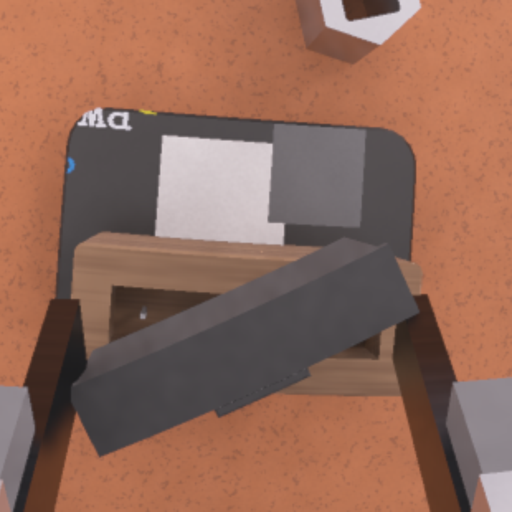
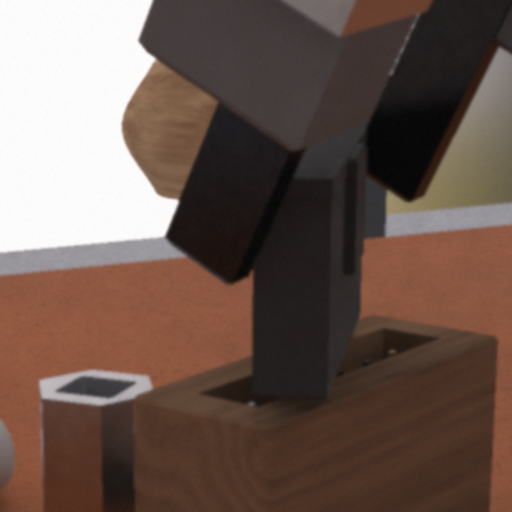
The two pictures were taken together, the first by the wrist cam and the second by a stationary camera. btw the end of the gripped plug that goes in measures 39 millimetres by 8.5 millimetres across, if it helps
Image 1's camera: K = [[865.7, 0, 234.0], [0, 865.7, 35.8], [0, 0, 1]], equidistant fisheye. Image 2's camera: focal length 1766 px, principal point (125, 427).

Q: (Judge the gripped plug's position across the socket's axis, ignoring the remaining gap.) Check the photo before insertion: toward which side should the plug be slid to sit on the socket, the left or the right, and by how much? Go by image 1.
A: The right, 2.3 mm

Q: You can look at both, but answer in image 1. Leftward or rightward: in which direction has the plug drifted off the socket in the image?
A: Leftward

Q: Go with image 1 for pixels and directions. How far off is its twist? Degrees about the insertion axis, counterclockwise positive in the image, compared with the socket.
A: +28

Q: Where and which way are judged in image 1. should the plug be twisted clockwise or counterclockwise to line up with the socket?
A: clockwise

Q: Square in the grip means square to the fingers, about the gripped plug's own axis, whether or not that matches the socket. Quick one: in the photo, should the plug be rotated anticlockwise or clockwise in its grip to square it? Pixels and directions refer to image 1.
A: It should be rotated clockwise in its grip.

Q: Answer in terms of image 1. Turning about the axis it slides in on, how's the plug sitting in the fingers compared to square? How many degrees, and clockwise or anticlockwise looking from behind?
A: 24 degrees anticlockwise

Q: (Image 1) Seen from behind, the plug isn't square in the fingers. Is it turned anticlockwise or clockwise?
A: anticlockwise

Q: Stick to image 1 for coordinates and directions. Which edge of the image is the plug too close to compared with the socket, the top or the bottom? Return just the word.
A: top

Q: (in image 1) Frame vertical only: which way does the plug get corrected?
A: Toward the bottom

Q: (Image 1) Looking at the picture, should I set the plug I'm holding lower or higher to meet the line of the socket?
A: lower
